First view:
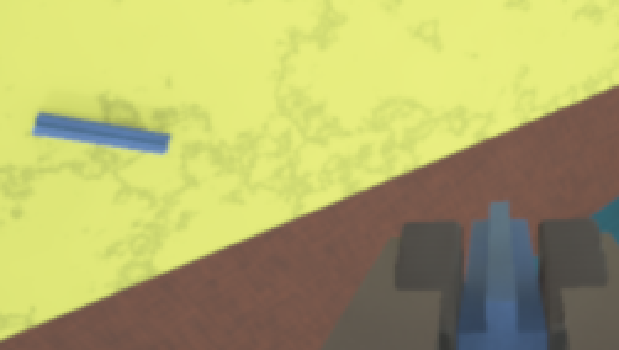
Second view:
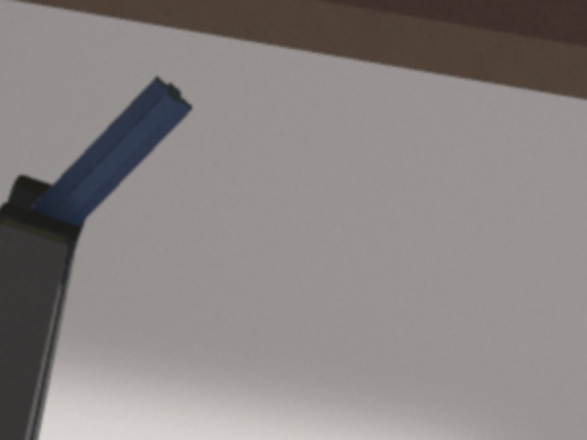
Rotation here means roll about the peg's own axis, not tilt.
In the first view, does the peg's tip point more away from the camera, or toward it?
Away
